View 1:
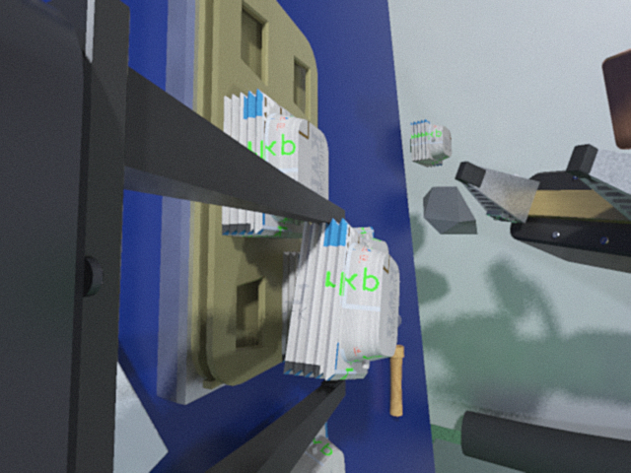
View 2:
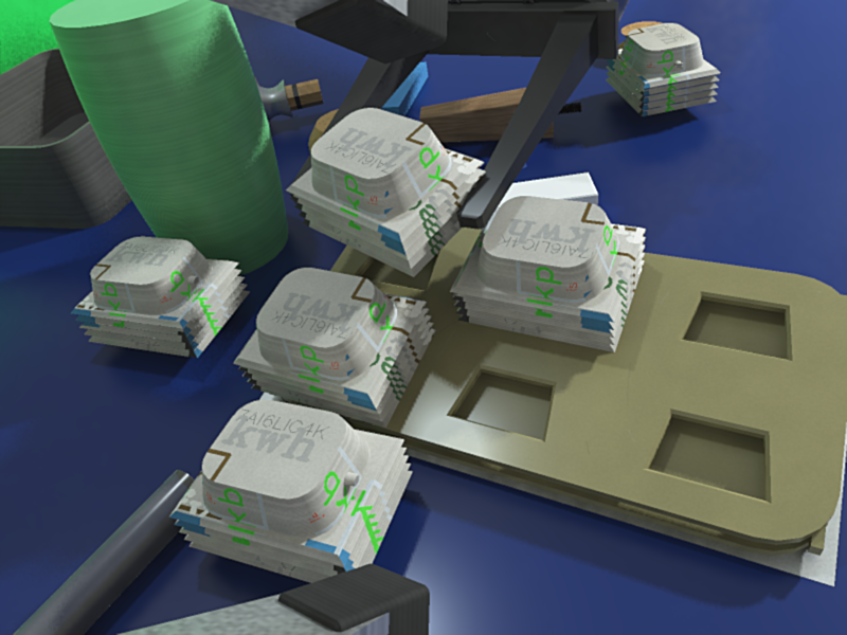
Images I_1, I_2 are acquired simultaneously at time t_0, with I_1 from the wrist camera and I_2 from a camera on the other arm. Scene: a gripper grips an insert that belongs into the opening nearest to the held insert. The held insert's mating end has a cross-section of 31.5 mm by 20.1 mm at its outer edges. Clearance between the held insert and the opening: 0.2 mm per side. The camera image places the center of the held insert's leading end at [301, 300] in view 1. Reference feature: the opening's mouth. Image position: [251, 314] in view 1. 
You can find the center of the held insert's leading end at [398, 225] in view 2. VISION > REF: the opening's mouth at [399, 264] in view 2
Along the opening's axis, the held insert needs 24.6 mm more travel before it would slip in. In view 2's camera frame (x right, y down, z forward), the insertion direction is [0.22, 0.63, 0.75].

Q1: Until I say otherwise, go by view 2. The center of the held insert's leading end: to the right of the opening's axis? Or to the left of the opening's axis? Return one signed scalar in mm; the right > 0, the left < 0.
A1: 4.6

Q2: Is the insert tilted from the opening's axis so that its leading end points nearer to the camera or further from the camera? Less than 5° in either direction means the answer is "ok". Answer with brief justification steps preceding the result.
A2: Leading end at [398, 225]
30 mm back along its center line: [377, 162]
If it were straight, that would be at [377, 162]
The difference has a component of 0.0 px further from the camera
At about 1.7 px/mm, that's 0.0 / 1.7 = 0.0 mm
Its tail end leans asin(0.0 / 30) = 0° that way
=> ok

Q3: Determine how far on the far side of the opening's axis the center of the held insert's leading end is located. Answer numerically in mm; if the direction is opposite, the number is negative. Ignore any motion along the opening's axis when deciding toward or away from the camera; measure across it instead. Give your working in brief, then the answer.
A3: View 2: leading end at [398, 225], opening at [399, 264]
View 1: leading end at [301, 300], opening at [251, 314]
Let g be the gap along the axis, d the offset away from view 2's camera, and s the offset to the right in view 2
s ≈ 4.6 mm
In view 2 it looks 13.7 mm out along the axis: 0.73 g + 0.69 d - 0.01 s = 13.7
In view 1 it looks 20.7 mm out along the axis: 0.83 g - 0.36 d - 0.43 s = 20.7
Solving: g = 24.7 mm, d = -6.2 mm
=> -6.2

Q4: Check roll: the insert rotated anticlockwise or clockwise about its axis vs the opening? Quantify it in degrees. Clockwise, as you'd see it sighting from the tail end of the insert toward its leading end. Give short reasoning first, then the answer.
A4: Across its leading end, its midline runs from [384, 239] to [411, 213]
Matched to the opening, that would run from [389, 240] to [407, 211]
So it's rolled about 16° clockwise
=> 16° clockwise

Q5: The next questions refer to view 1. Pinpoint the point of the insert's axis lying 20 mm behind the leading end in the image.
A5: [345, 302]

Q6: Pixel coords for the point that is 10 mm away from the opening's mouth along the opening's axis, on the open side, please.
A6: [270, 316]

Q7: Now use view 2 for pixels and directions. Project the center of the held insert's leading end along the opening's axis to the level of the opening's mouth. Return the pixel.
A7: [413, 270]

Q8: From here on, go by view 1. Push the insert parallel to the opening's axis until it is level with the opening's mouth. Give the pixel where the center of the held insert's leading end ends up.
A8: [254, 297]

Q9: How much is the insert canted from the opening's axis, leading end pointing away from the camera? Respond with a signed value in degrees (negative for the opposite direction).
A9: 0
